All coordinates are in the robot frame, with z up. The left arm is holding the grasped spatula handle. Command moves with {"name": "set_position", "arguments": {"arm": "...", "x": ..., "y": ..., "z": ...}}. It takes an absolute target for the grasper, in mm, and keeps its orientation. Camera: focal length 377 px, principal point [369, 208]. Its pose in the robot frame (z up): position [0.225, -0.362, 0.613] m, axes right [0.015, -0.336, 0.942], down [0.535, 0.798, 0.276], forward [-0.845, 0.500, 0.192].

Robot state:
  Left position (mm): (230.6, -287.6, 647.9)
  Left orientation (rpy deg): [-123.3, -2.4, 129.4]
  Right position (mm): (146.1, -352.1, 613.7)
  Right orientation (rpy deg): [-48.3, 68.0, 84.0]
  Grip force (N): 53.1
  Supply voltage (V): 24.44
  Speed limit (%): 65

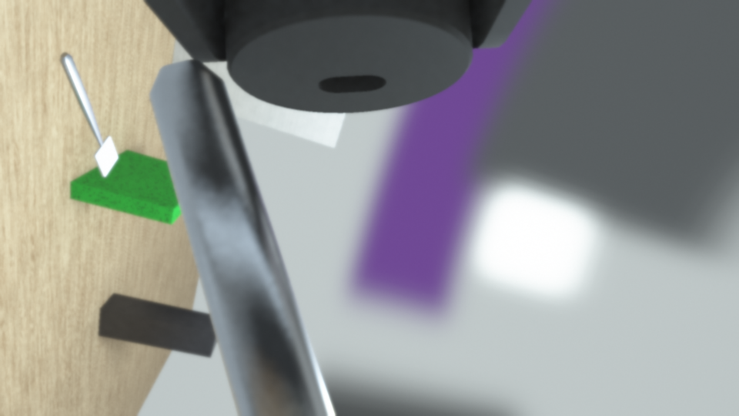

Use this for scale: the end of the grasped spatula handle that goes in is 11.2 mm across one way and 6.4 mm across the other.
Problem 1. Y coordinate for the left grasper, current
-287.6 mm
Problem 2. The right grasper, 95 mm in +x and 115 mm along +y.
{"name": "set_position", "arguments": {"arm": "right", "x": 241.1, "y": -237.1, "z": 613.7}}
